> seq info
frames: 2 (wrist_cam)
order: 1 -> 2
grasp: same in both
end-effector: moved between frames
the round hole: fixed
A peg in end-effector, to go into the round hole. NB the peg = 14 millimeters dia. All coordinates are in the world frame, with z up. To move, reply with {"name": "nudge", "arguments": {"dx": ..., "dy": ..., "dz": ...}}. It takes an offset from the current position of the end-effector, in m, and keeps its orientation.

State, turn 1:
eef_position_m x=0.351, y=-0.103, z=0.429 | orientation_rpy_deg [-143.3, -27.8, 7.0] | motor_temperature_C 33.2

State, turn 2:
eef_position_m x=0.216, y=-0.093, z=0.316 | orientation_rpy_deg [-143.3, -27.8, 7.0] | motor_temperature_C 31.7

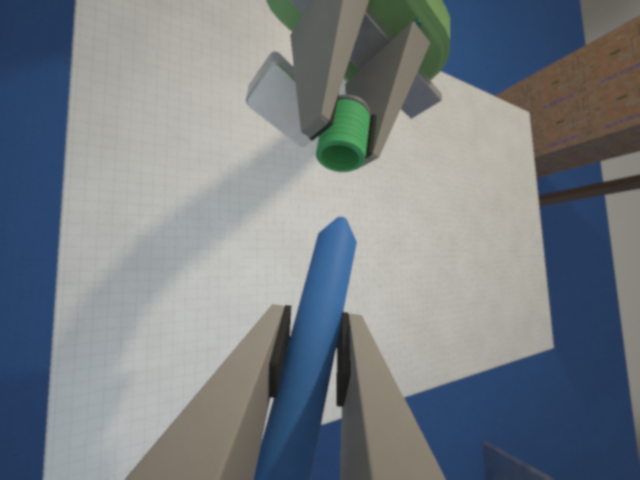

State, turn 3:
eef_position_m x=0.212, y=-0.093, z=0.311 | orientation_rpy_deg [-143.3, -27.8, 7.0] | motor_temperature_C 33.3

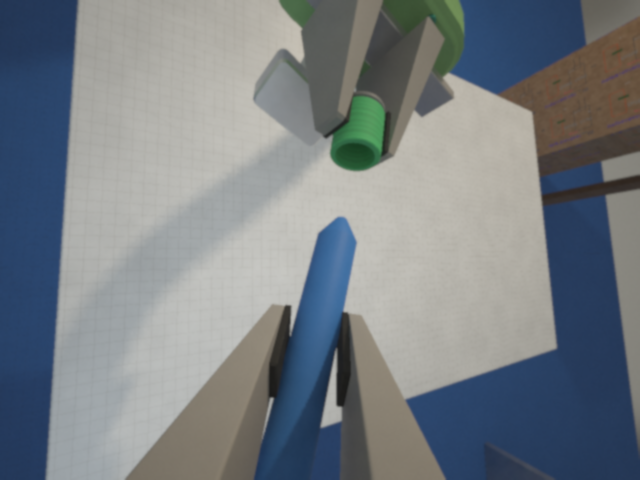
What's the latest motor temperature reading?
33.3 C

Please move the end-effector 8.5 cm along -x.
{"name": "nudge", "arguments": {"dx": -0.085, "dy": 0.000, "dz": 0.000}}
